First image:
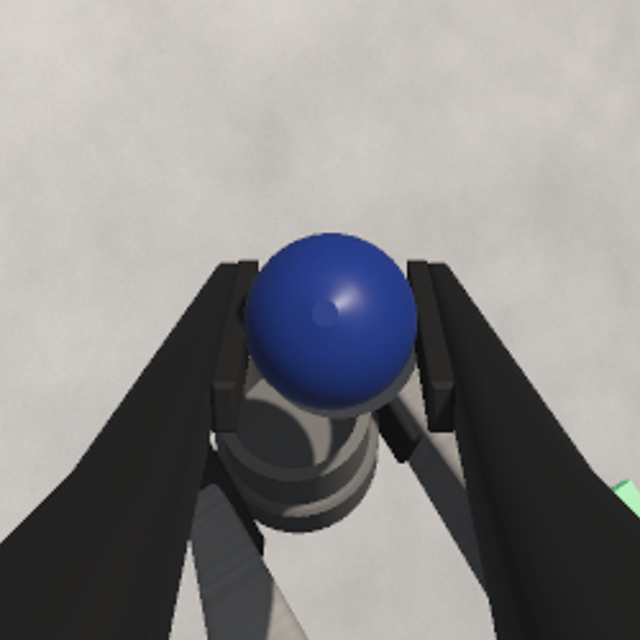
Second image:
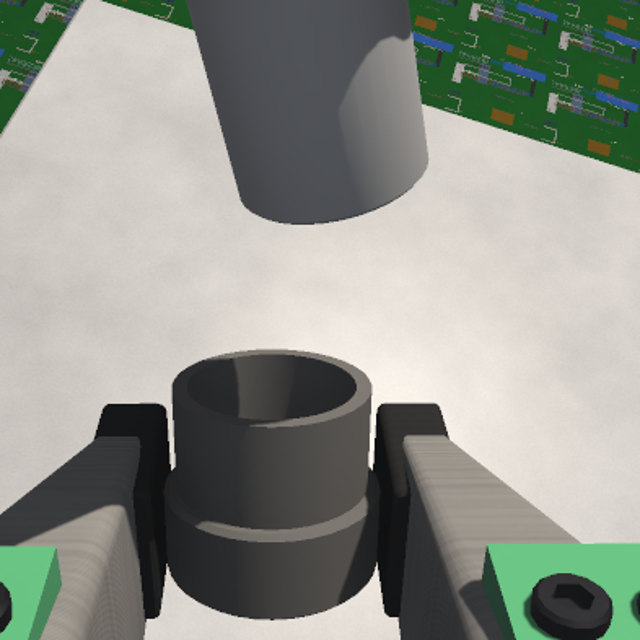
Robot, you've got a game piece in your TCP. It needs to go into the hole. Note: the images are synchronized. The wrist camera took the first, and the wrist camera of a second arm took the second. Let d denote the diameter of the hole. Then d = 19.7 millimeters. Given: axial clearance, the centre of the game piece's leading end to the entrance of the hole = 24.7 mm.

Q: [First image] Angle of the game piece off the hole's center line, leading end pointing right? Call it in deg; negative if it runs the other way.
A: 4

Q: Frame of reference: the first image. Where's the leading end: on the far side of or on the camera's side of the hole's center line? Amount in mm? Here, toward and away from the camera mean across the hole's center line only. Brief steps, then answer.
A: The first image: leading end at (345, 339), hole at (294, 402)
The second image: leading end at (333, 177), hole at (271, 384)
Let g be the gap along the axis, d the offset away from the first image's camera, and s the offset to the right in the first image
s ≈ 7.7 mm
In the first image it looks 7.1 mm out along the axis: 0.34 g + 0.94 d - 0.06 s = 7.1
In the second image it looks 21.0 mm out along the axis: 0.92 g + 0.34 d - 0.19 s = 21.0
Solving: g = 24.8 mm, d = -0.9 mm
Answer: Camera's side, 0.9 mm

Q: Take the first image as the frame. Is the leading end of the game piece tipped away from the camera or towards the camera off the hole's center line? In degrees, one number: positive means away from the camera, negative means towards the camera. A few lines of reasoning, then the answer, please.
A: If it were straight, the game piece would be seen about 23° from end-on
It's seen about 4° from end-on
Its back end leans 23 - 4 = 19° towards the camera, so its leading end points away from the camera
Answer: 19
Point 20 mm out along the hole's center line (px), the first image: (288, 350)
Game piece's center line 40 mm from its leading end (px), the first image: (328, 317)
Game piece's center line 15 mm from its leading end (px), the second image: (303, 30)
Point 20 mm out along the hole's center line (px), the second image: (271, 213)
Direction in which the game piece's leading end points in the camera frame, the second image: [0.21, 0.76, 0.61]
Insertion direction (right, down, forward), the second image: [0.00, 0.92, 0.40]
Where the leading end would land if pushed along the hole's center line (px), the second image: (328, 399)
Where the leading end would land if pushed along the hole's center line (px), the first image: (345, 404)
